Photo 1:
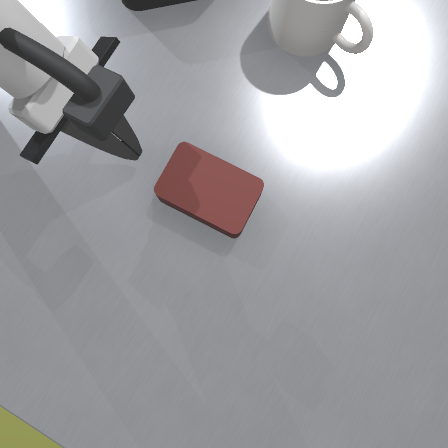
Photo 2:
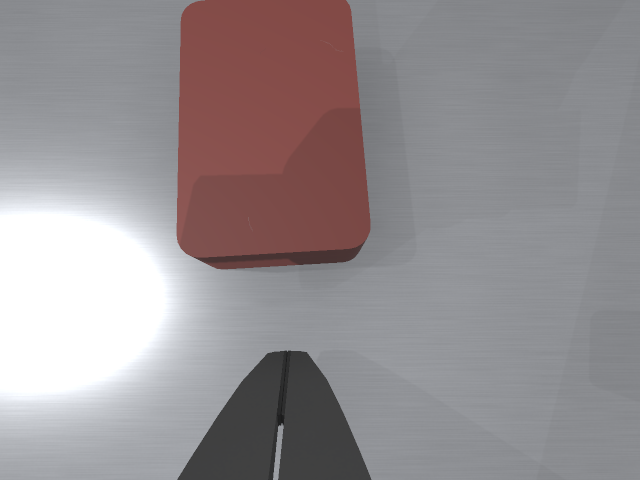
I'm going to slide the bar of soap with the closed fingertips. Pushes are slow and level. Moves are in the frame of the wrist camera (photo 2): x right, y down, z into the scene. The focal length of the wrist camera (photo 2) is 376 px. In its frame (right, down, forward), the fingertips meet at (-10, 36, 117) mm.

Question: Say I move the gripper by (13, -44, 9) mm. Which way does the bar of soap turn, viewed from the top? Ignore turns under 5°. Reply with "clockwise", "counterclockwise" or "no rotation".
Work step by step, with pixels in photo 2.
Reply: The push goes from (287, 355) to (330, 215).
In photo 2, it goes mostly up.
The center of mass is at (274, 135). Projected to the push's height, it's at (272, 127).
The push's line passes right of the center of mass.
Pushing up, right of the center of mass, turns it counterclockwise.
Answer: counterclockwise

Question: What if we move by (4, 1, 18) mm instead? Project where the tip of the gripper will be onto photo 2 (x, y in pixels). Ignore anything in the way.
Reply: (302, 342)

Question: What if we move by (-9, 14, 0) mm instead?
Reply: (258, 401)
